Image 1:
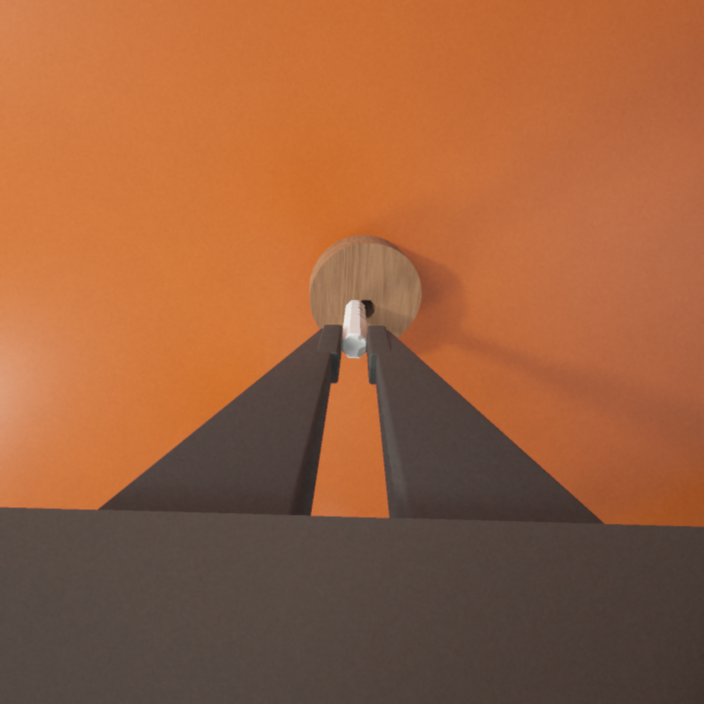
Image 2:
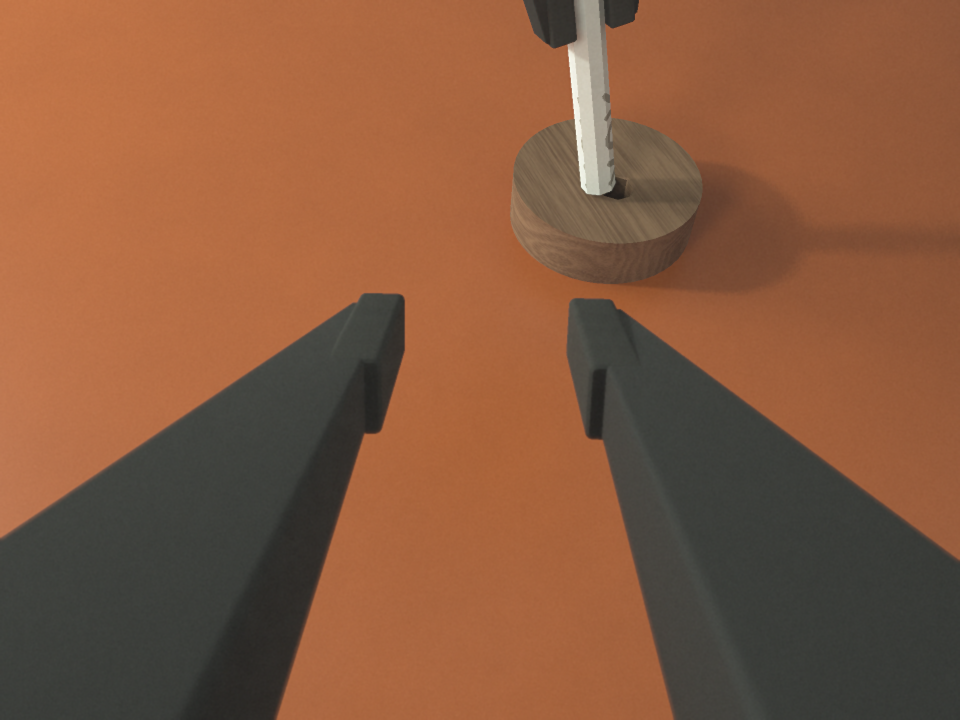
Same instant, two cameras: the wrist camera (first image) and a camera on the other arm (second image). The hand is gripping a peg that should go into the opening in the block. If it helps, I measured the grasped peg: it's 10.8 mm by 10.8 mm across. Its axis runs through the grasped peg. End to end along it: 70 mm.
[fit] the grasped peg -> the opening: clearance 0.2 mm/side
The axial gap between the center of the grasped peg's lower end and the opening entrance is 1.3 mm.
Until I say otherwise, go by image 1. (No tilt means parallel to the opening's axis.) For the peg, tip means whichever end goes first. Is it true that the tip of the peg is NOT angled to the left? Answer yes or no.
yes
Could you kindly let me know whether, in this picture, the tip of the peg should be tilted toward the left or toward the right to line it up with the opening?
The tip should be tilted toward the left.
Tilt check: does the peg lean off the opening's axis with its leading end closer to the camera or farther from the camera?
farther
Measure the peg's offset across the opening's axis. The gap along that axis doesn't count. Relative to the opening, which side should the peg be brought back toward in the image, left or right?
Right
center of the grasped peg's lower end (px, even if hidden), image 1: (355, 309)
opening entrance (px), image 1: (366, 309)
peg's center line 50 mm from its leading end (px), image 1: (354, 332)
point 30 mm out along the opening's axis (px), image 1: (374, 332)
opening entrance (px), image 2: (616, 186)
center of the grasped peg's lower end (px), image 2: (598, 187)
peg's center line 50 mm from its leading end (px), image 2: (587, 50)
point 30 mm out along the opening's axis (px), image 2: (630, 114)
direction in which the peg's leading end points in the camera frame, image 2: [0.16, 0.70, 0.70]
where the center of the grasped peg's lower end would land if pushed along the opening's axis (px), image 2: (597, 189)
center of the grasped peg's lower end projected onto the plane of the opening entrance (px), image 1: (355, 308)
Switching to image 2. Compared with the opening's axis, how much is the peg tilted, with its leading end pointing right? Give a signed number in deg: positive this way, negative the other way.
12
